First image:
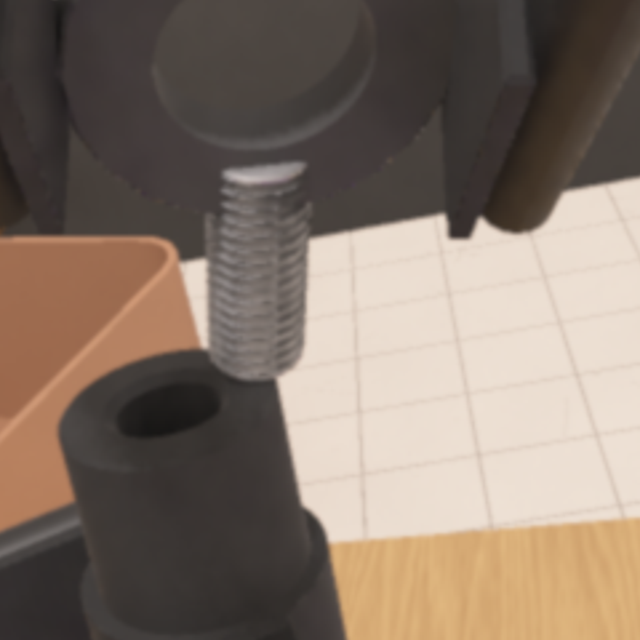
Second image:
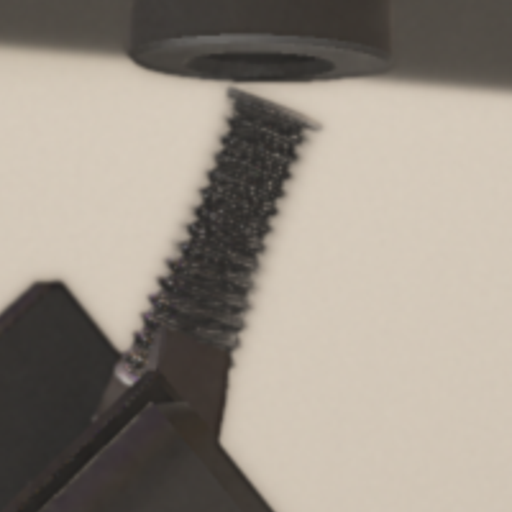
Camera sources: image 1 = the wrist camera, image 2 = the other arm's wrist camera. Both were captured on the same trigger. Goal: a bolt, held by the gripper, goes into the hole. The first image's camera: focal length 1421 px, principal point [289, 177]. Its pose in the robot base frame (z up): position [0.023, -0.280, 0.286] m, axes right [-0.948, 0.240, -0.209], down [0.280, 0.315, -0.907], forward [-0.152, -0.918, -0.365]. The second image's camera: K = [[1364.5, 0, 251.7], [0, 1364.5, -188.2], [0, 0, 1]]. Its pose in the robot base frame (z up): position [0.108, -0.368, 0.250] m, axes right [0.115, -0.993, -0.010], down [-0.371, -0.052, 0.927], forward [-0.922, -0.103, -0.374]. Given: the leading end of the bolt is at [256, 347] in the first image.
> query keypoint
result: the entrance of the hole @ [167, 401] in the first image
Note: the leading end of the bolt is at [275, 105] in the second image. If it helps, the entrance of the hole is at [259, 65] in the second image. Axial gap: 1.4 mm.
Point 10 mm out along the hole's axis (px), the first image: [140, 287]
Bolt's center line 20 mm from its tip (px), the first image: [258, 149]
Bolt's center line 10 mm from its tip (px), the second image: [223, 243]
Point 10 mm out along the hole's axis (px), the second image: [257, 224]
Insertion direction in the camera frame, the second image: [0.02, -0.94, 0.34]
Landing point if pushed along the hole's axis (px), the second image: [276, 84]
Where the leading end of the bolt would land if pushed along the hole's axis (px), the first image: [259, 362]
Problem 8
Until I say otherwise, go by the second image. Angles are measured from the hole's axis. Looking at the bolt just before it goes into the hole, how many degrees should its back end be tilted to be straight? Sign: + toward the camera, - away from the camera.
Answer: +3.9°
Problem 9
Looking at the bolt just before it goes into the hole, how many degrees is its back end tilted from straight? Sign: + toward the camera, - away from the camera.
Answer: -3.9°
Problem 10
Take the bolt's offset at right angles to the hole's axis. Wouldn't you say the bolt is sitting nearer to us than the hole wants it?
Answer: No
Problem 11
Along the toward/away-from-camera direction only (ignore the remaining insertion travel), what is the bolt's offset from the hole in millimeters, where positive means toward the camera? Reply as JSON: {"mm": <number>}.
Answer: {"mm": -8}
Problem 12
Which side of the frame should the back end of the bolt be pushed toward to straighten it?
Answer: Right
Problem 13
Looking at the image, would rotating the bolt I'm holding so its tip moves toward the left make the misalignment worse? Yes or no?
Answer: No
